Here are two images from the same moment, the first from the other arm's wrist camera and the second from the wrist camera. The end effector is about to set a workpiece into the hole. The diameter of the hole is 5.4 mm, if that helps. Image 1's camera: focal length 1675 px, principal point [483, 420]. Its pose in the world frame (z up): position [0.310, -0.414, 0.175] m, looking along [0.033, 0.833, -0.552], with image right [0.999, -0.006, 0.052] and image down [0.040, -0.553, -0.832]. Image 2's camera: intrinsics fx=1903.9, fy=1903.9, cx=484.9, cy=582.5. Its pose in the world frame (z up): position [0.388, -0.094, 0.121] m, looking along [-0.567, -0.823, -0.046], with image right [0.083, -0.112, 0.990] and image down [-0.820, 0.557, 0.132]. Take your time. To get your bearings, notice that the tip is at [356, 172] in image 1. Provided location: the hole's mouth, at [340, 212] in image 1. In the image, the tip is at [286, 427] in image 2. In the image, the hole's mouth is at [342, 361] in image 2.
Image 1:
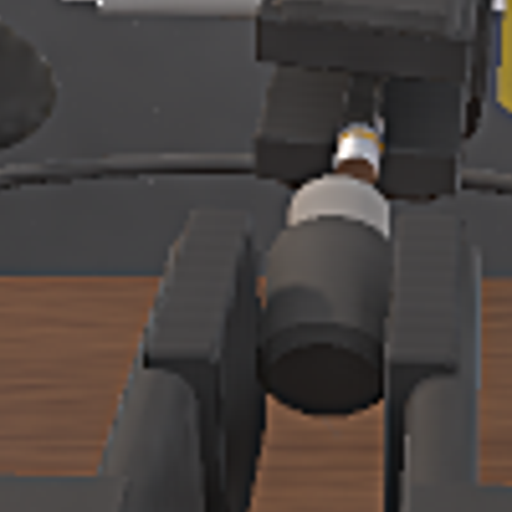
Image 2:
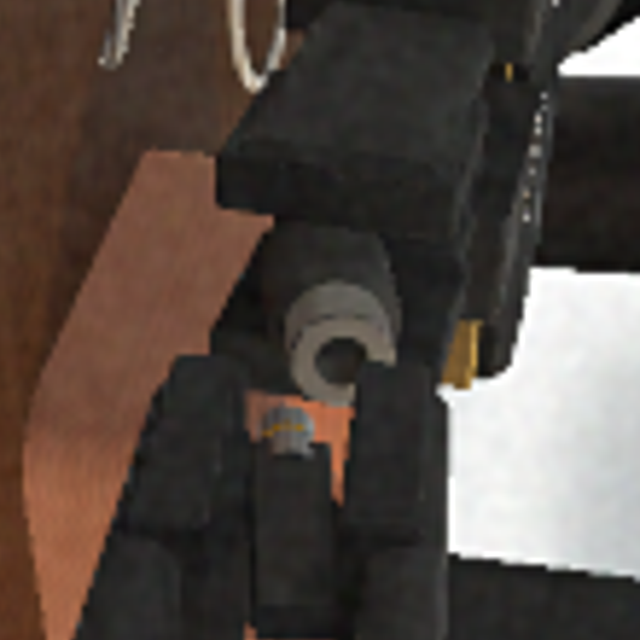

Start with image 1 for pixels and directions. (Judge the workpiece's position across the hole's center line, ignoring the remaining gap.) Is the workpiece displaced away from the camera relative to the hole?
Yes
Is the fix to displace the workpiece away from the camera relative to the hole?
No
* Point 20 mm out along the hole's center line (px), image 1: [352, 92]
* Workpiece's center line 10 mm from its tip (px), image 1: [362, 118]
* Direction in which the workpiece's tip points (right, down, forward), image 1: [-0.02, 0.73, -0.68]
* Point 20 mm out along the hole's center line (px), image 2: [363, 469]
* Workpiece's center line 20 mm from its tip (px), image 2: [294, 547]
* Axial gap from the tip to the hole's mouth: 14 mm
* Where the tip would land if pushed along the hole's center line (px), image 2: [276, 354]
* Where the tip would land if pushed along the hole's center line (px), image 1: [348, 257]
